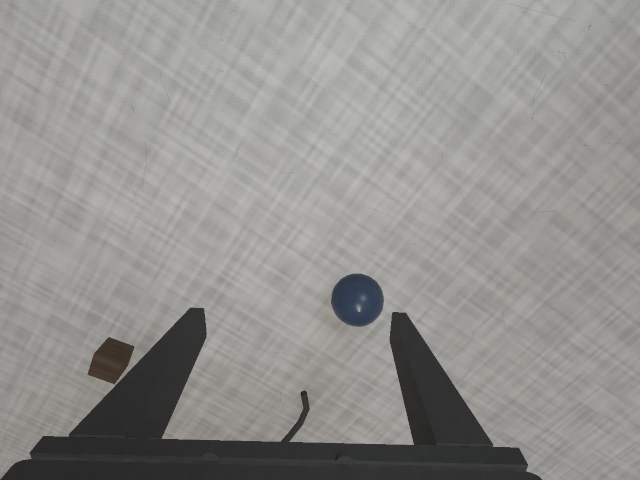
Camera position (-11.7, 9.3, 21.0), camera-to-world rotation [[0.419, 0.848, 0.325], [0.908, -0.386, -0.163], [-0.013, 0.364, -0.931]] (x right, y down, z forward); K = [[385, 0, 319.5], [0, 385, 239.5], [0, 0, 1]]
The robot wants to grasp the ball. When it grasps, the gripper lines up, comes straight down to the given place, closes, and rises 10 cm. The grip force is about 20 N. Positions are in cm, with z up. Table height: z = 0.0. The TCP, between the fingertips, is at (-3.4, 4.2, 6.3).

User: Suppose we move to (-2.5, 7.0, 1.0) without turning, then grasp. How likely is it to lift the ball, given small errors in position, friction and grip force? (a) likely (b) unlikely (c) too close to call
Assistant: b

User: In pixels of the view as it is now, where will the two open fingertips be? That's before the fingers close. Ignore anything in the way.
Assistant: (282, 262) and (428, 266)
